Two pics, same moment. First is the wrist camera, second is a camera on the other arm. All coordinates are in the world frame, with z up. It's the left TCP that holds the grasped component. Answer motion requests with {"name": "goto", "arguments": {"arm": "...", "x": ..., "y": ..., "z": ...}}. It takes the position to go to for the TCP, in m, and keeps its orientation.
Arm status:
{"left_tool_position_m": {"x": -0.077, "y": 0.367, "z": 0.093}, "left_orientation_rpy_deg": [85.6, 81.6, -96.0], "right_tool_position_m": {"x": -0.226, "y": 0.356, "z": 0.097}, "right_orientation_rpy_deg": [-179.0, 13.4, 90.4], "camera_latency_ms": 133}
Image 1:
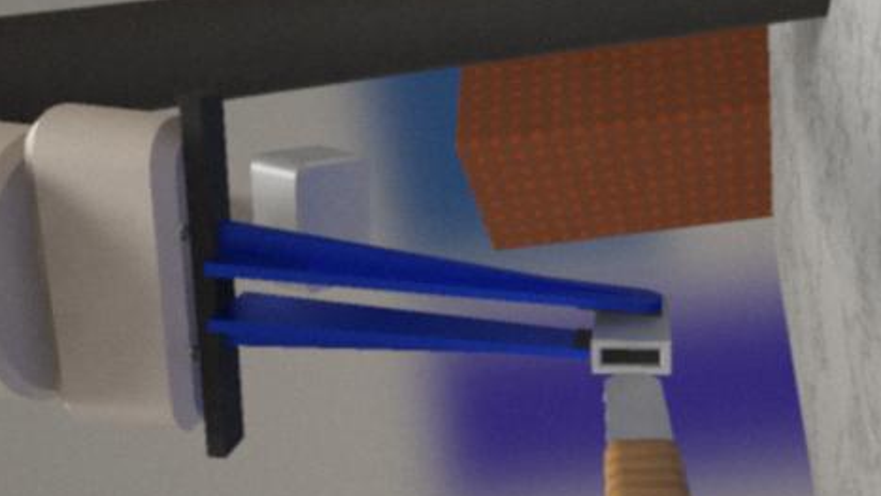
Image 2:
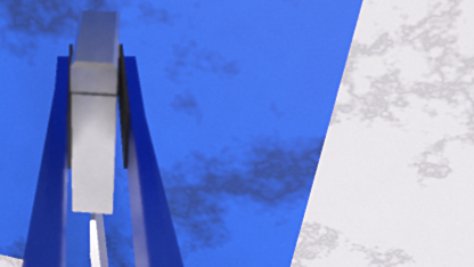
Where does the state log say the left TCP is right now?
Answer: {"x": -0.077, "y": 0.367, "z": 0.093}
